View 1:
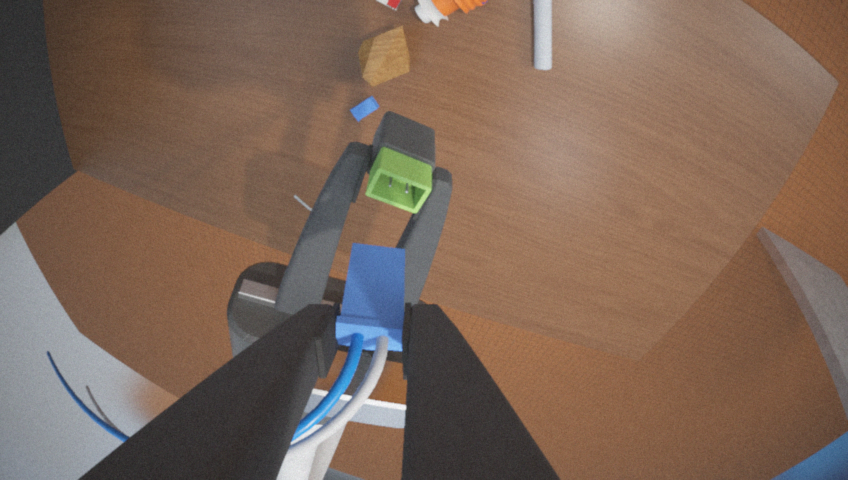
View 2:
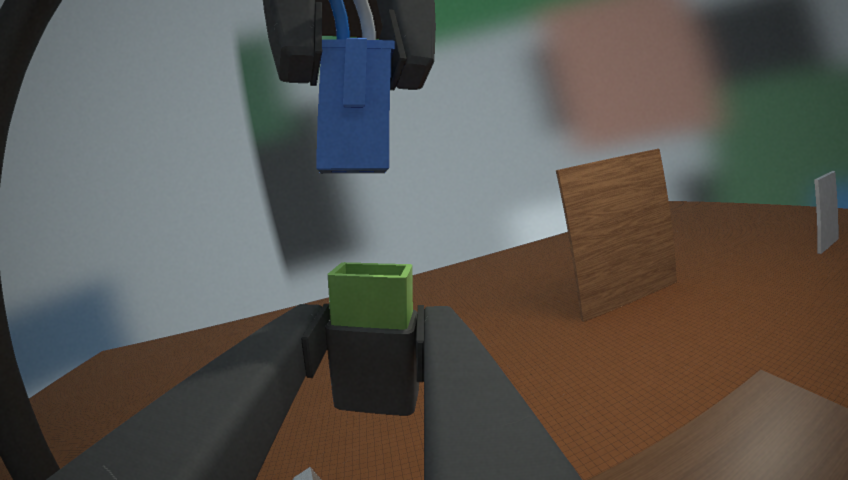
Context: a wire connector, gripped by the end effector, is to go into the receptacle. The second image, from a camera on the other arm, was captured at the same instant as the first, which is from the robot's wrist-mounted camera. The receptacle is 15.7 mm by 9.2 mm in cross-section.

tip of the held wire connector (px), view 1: (377, 256)
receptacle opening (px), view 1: (398, 191)
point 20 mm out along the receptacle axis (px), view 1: (393, 235)
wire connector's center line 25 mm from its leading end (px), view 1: (371, 324)
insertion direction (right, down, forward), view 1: [0.02, -0.72, 0.69]
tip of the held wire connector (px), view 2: (352, 171)
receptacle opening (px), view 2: (371, 269)
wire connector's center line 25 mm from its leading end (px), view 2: (355, 63)
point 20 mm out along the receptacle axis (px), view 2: (369, 185)
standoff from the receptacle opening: 23.4 mm
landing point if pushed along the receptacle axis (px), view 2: (355, 276)
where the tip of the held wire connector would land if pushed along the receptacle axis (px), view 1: (384, 203)
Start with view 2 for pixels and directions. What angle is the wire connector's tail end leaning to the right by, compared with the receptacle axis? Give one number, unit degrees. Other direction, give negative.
1
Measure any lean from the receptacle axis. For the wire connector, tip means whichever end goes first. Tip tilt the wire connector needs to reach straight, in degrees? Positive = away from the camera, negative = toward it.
+6°
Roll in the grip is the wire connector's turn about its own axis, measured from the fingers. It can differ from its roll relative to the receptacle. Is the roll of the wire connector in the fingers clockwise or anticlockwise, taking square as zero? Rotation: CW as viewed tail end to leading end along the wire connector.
clockwise
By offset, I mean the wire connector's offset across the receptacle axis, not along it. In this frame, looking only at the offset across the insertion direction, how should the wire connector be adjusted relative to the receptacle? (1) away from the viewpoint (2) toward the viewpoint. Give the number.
1
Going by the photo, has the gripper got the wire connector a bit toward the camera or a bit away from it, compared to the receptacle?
A bit toward the camera, 6.0 mm.
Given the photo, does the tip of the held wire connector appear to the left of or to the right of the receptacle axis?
left
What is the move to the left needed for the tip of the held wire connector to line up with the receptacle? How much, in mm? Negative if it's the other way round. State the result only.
-3.7
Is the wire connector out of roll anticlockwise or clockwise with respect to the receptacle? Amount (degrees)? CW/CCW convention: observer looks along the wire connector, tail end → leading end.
anticlockwise, 16 deg
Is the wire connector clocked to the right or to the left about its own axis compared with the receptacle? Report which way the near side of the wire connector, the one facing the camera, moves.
right
